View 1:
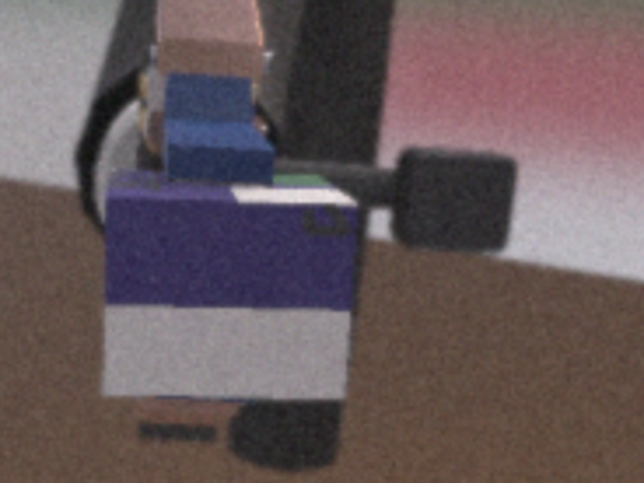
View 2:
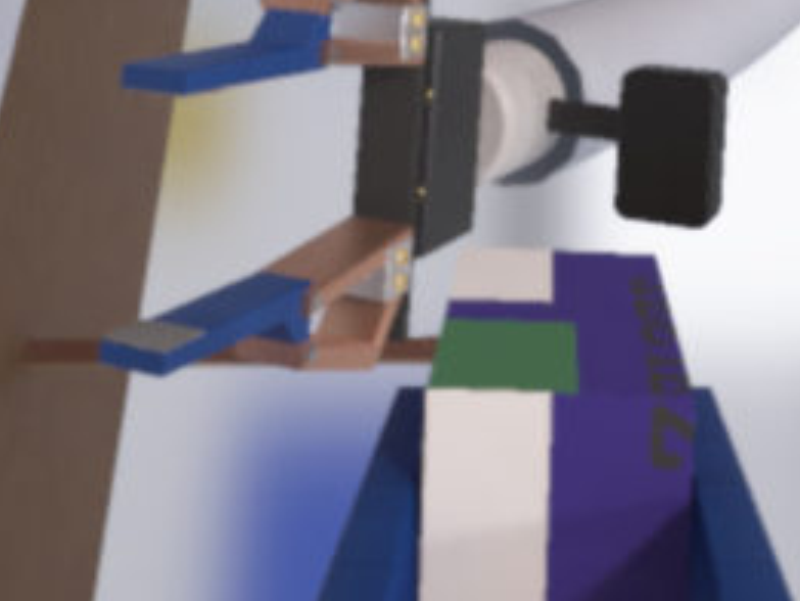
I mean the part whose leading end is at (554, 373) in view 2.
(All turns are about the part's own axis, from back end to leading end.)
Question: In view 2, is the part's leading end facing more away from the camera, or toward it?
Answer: away
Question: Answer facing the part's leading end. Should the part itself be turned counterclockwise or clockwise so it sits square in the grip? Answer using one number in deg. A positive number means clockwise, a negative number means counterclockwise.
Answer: 2
